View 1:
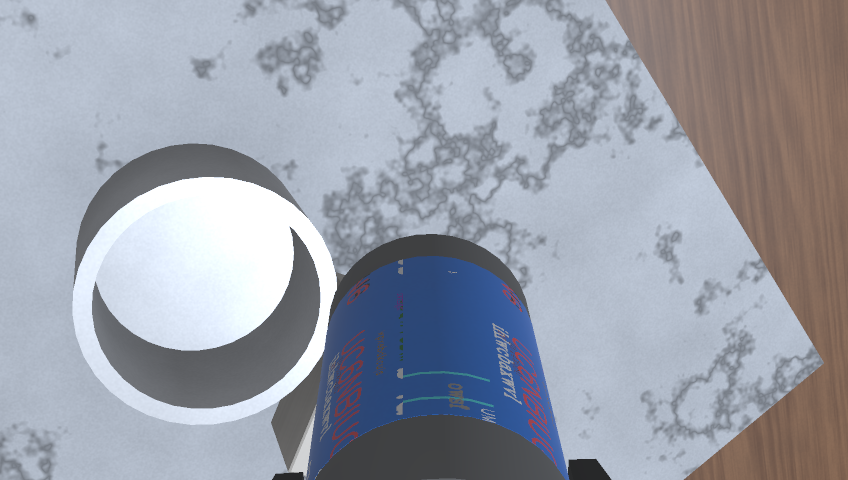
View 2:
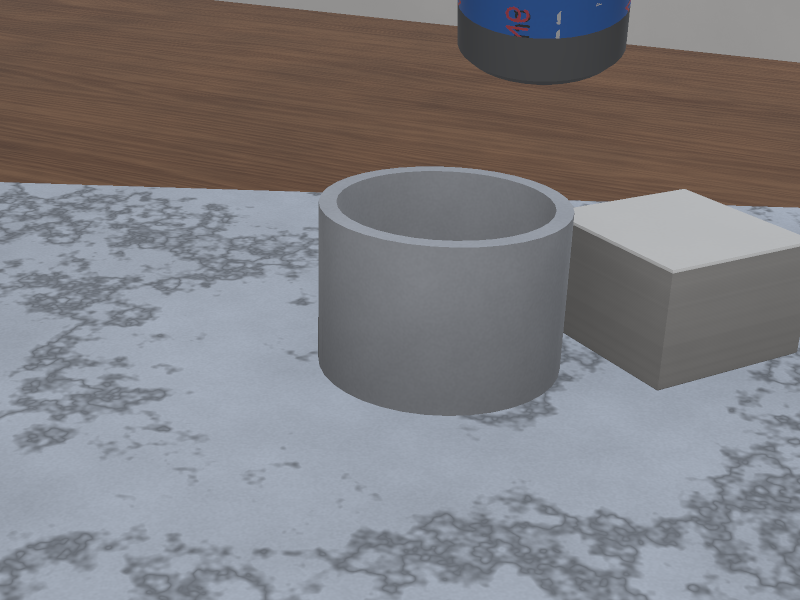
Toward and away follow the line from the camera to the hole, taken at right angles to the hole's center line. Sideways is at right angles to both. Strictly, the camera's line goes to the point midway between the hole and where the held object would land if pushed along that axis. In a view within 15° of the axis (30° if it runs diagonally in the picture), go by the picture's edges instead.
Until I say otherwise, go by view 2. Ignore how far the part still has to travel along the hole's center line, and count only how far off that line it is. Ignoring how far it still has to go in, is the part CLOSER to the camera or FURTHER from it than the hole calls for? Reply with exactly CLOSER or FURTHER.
FURTHER
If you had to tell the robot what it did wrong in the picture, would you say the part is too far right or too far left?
I'd say it's too far right.
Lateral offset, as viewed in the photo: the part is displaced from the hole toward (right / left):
Right
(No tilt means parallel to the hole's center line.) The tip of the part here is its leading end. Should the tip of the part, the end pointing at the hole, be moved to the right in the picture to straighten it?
No
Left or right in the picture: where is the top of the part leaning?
Left
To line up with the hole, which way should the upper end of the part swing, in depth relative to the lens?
Away from the lens
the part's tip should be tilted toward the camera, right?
yes
